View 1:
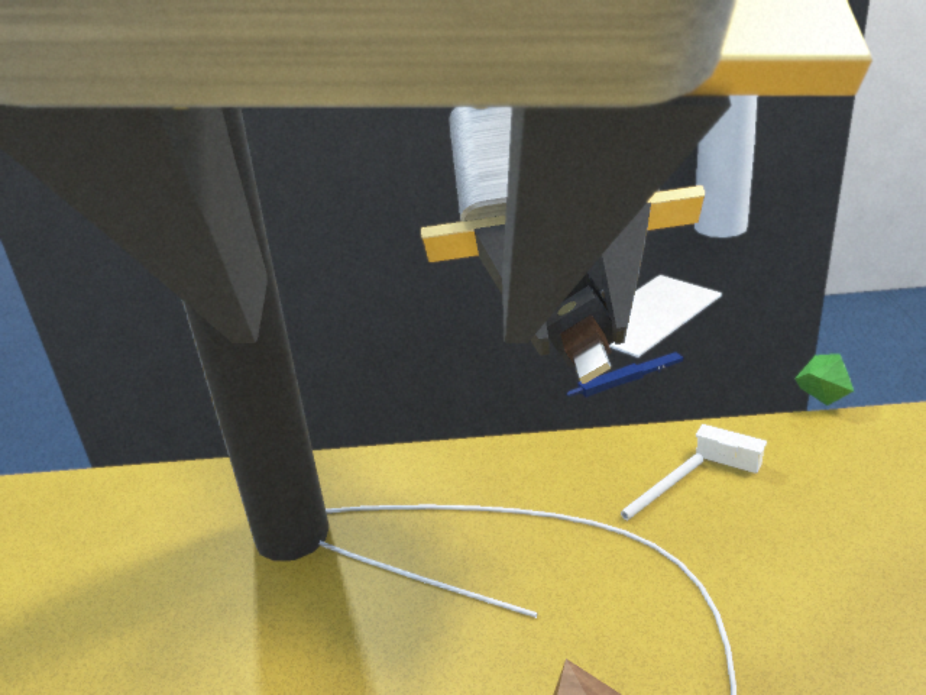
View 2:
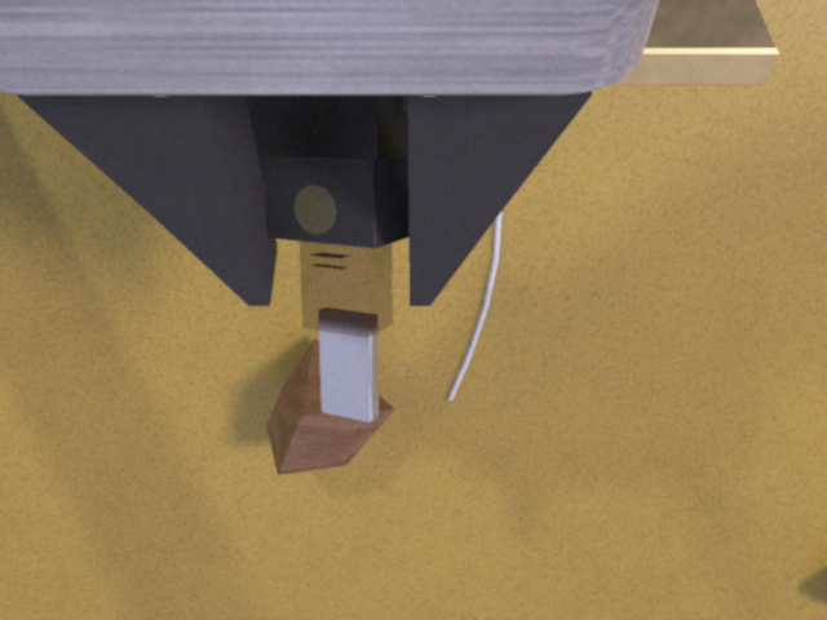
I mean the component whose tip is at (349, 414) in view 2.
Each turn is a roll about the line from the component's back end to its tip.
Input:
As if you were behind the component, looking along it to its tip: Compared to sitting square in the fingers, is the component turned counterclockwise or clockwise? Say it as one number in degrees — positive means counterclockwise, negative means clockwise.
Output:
-26
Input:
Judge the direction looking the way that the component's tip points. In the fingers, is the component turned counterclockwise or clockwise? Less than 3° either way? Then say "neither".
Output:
clockwise
